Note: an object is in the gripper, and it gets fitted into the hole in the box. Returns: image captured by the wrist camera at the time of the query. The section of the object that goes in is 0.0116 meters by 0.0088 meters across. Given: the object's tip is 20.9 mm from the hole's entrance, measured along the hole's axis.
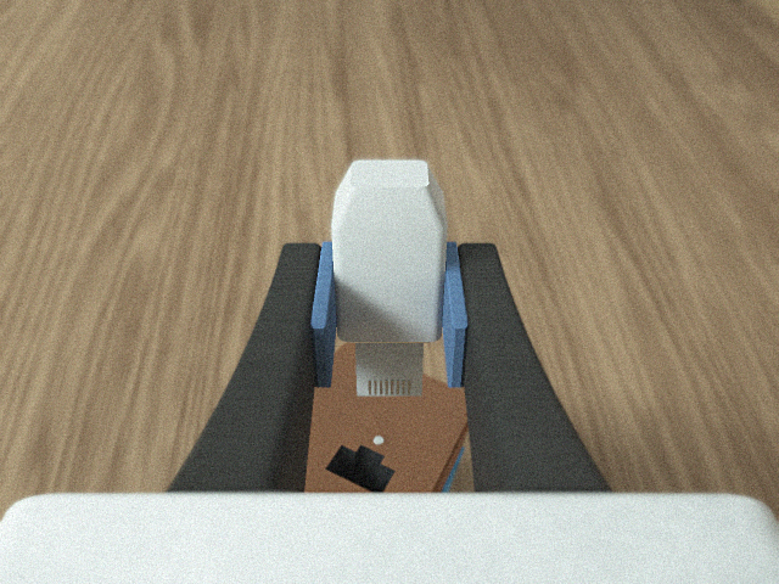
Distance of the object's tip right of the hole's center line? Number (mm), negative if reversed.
1.4
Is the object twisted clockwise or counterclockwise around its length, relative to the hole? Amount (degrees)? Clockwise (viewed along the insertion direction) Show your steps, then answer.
Across its tip, its midline runs from (357, 384) to (421, 384)
Matched to the hole, that would run from (360, 375) to (418, 393)
So it's rolled about 24° counterclockwise
=> 24° counterclockwise
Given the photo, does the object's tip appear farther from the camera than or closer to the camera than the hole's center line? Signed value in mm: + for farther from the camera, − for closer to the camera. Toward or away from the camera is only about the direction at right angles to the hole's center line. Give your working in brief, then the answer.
Tip at (389, 384), hole at (360, 470)
Gap along the axis ≈ 20.9 mm
Pushed straight in, it lands at (371, 456)
Its miss has a component of 15.3 px farther from the camera
Scale that way ≈ 4.01 px/mm
Offset = 15.3 / 4.01 = 3.8 mm
=> 3.8
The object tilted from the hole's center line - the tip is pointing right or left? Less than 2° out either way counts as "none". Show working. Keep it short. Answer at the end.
Tip at (389, 384)
30 mm back along its center line: (389, 244)
If it were straight, that would be at (423, 251)
The difference has a component of 34.3 px left
At about 6.33 px/mm, that's 34.3 / 6.33 = 5.4 mm
Its tail end leans asin(5.4 / 30) = 10° that way, so its tip points right
=> Right
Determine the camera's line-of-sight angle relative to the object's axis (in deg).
47
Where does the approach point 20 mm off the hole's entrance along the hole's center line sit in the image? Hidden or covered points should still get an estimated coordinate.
(377, 400)
